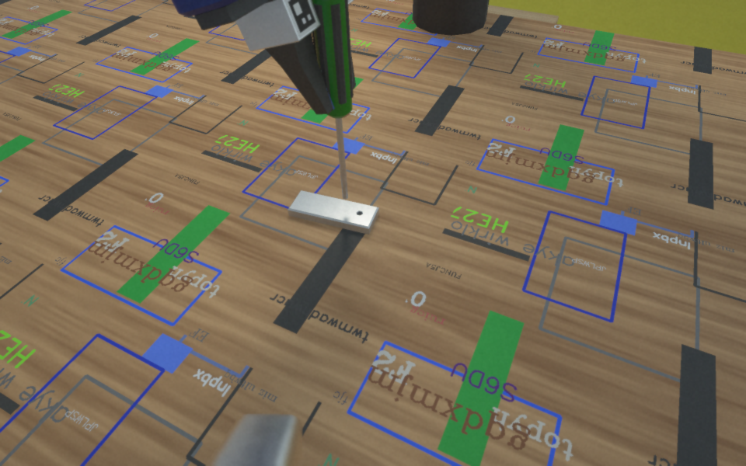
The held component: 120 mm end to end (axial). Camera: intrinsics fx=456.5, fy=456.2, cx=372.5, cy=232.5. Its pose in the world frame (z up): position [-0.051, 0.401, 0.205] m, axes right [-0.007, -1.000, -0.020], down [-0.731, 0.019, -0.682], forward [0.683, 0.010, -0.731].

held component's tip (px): (345, 197)
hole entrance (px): (359, 213)
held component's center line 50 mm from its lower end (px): (339, 127)
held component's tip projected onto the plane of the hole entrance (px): (346, 210)

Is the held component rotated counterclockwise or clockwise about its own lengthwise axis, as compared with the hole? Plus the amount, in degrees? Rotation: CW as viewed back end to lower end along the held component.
Unclear from this view: probably between 7° clockwise and 51° counterclockwise. A closer look or another angle would help.

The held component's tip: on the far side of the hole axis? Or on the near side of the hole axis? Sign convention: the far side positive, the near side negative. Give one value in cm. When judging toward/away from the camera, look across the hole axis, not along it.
0.35

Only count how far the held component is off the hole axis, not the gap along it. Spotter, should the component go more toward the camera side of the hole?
Yes

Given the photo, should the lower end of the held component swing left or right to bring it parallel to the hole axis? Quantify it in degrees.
0°

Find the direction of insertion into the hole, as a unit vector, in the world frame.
[0.00, 0.00, -1.00]

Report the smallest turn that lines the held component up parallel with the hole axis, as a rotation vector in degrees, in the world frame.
[0, 0, 0]

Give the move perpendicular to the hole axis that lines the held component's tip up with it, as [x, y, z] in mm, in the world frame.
[-2.9, -8.2, 0.0]

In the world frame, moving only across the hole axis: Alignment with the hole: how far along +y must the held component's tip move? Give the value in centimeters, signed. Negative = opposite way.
-0.82
